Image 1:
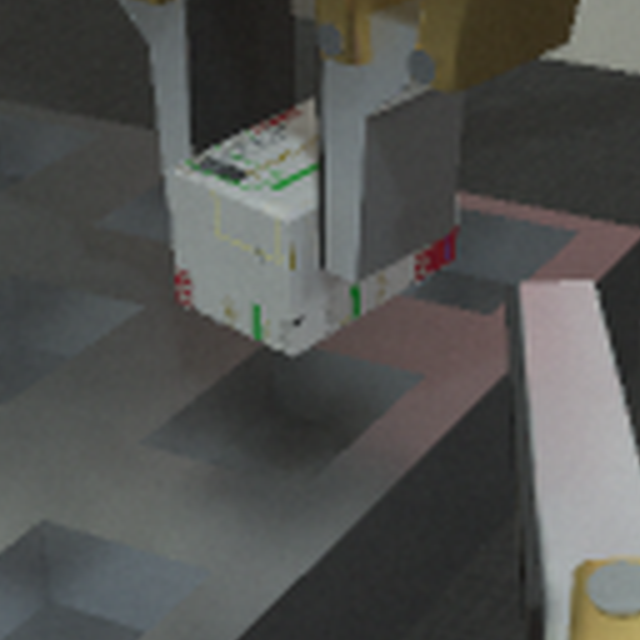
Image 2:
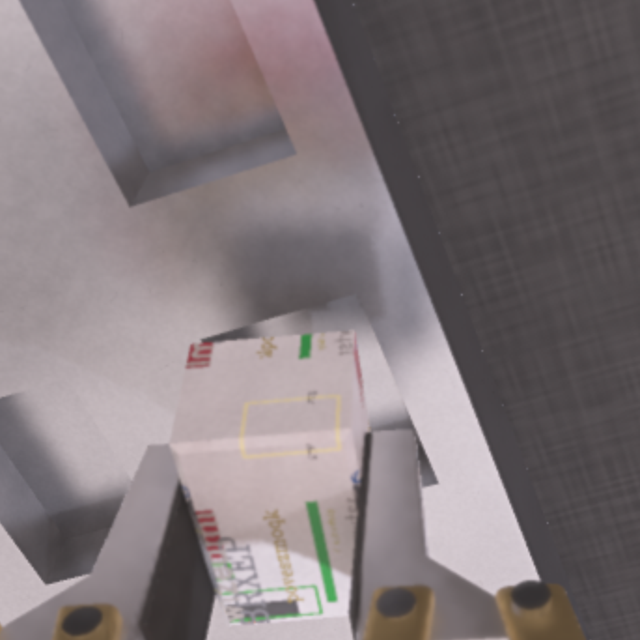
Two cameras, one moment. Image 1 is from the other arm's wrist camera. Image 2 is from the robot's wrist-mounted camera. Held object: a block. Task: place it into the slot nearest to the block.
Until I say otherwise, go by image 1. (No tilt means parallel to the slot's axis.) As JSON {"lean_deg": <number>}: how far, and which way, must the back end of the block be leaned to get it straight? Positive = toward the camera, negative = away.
{"lean_deg": -6}
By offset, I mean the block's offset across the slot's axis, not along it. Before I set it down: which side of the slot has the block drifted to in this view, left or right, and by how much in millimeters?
Right, 4.8 millimeters
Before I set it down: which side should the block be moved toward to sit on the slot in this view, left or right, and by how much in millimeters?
Left, 4.8 millimeters
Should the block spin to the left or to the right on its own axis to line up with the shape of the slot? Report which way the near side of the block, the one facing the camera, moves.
right
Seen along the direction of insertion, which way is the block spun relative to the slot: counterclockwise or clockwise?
It's spun clockwise.
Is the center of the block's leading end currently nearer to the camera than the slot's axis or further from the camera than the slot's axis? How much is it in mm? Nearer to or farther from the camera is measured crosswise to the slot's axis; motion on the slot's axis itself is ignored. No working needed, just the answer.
7.7 mm further
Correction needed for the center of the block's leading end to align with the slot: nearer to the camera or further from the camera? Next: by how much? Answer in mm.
7.7 mm nearer
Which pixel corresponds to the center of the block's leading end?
[318, 285]
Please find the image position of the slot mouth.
[286, 408]
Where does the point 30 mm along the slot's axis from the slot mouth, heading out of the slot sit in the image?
[285, 218]
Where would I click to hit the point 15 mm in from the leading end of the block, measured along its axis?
[316, 194]
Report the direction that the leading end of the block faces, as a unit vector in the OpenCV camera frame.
[-0.01, 0.85, 0.52]
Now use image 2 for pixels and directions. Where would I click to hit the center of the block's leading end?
[293, 428]
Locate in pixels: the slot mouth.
[325, 414]
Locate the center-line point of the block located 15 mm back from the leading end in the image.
[287, 498]
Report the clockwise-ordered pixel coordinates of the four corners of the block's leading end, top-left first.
[200, 344], [348, 332], [376, 502], [245, 513]
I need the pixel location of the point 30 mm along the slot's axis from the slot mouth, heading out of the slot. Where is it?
[303, 533]
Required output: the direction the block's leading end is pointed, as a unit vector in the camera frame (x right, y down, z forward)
[-0.06, -0.65, 0.75]
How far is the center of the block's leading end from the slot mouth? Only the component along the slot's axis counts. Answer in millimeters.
16.3 mm
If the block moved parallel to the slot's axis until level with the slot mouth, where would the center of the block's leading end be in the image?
[306, 369]
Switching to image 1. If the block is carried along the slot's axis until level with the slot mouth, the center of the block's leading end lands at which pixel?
[318, 384]
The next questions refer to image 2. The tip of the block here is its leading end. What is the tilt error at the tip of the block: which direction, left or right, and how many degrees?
Left, 4°
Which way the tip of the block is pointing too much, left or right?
It points too much to the left.
